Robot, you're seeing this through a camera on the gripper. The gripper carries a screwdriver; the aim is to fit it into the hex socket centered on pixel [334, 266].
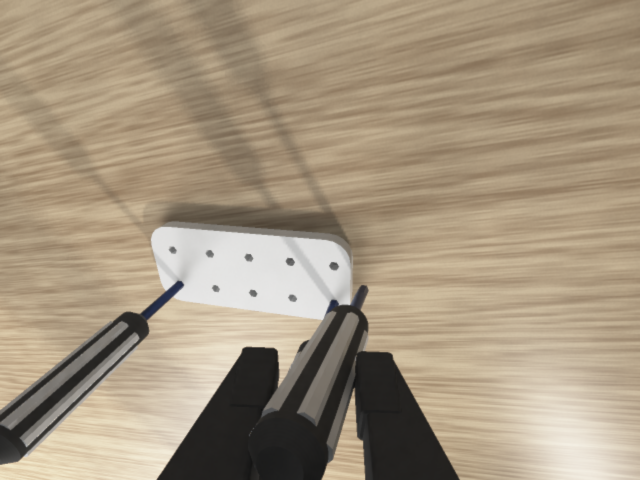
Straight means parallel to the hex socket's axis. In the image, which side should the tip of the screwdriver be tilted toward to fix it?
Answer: Left

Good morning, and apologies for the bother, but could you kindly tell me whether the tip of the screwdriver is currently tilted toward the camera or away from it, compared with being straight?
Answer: Away

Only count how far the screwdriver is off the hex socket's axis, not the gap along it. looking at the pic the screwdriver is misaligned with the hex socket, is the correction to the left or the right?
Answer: to the left

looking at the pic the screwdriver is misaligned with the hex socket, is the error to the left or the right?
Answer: to the right

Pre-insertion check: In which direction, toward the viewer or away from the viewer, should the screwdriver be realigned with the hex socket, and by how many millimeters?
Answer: Toward the viewer, 4.1 mm

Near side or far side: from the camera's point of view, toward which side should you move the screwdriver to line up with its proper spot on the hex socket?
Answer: Near side

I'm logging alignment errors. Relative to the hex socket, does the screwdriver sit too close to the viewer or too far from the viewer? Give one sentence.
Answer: It sits too far from the viewer.
